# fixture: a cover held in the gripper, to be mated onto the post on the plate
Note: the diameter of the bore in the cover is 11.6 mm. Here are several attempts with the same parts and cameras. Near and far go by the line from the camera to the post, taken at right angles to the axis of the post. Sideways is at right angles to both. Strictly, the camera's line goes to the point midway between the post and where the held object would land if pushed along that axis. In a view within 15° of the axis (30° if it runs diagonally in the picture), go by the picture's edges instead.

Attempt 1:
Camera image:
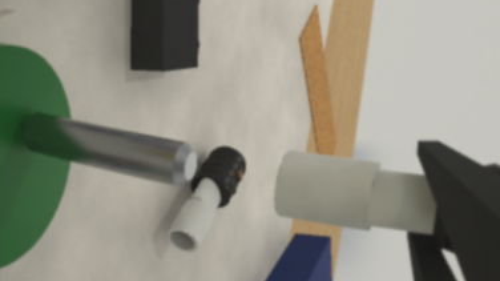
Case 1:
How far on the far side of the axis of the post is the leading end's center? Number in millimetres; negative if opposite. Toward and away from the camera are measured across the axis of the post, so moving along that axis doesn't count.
0.0
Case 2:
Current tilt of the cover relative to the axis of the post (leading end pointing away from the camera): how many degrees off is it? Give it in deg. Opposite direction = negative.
0
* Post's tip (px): [190, 166]
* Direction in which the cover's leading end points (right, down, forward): [-0.95, -0.08, 0.29]
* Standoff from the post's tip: 22.7 mm

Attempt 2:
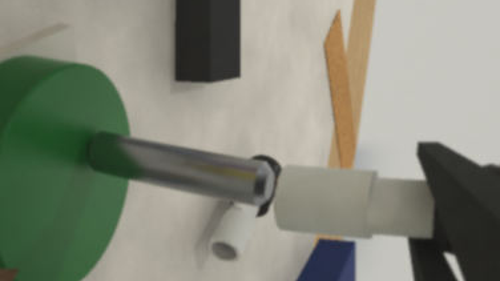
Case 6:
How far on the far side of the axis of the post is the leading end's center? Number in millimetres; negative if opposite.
-2.9
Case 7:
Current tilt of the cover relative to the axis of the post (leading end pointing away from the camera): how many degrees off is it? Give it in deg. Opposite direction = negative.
2
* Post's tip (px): [269, 185]
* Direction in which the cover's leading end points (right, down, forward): [-0.95, -0.01, 0.30]
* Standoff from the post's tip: 4.7 mm

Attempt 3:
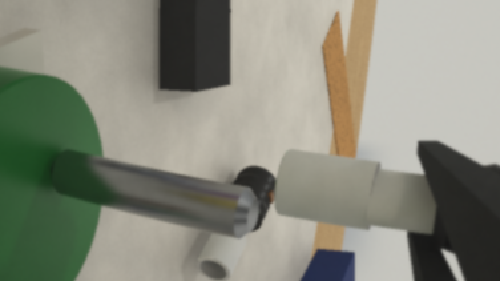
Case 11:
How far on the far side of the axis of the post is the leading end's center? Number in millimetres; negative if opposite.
12.3
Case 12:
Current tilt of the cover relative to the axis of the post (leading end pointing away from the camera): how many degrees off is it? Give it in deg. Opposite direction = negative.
0
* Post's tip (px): [253, 215]
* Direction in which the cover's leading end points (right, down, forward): [-0.95, -0.09, 0.29]
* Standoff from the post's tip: 1.9 mm

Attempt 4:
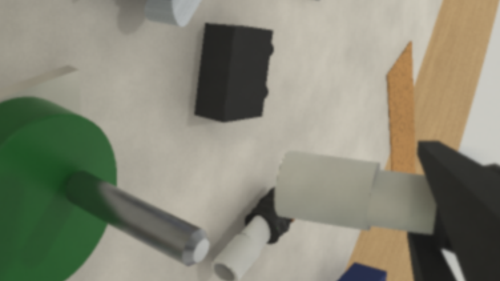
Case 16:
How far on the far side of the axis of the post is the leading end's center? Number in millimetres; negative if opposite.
-18.1
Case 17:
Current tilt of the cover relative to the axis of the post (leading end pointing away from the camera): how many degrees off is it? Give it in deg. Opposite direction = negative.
-7
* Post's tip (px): [201, 250]
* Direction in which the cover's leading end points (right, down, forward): [-0.95, -0.08, 0.29]
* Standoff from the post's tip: 21.7 mm

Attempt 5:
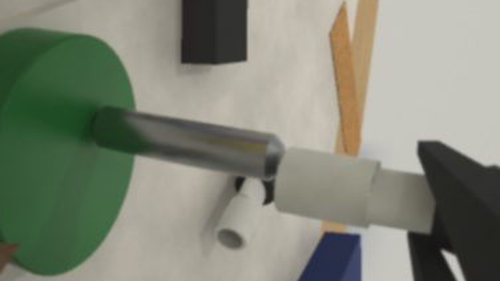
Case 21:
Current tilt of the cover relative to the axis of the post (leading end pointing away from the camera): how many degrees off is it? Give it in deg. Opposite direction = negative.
0
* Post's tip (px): [281, 158]
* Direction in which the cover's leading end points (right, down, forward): [-0.95, -0.11, 0.30]
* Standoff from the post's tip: 1.5 mm

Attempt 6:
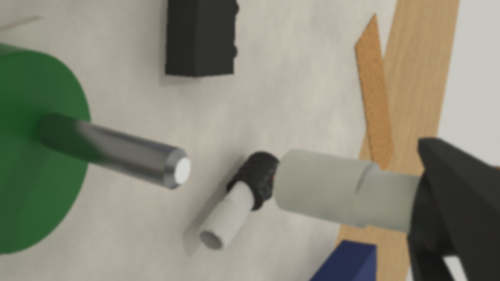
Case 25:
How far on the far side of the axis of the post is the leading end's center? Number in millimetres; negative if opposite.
3.1
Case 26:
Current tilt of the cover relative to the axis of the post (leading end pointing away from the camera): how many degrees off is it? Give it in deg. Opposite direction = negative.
7
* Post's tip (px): [182, 170]
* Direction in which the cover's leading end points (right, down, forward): [-0.85, -0.05, 0.52]
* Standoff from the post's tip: 26.7 mm

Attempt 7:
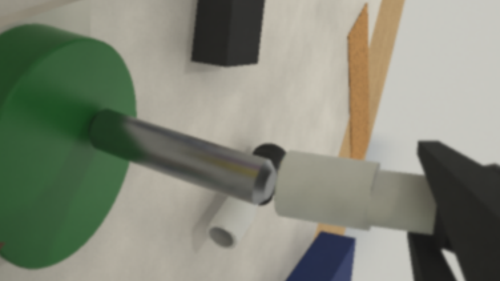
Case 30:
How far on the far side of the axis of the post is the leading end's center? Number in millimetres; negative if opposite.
-0.8
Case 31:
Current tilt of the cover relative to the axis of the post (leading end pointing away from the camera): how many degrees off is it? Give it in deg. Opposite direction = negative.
0
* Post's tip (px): [270, 184]
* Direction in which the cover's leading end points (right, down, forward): [-0.95, -0.08, 0.29]
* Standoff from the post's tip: 3.2 mm

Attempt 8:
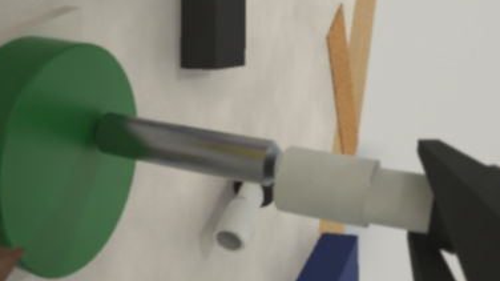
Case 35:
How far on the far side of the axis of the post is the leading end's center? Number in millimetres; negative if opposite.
-2.7
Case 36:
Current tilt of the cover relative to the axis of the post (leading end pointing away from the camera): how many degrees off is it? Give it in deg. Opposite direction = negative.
3
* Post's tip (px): [279, 164]
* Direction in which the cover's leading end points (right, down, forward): [-0.94, -0.10, 0.34]
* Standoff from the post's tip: 2.6 mm
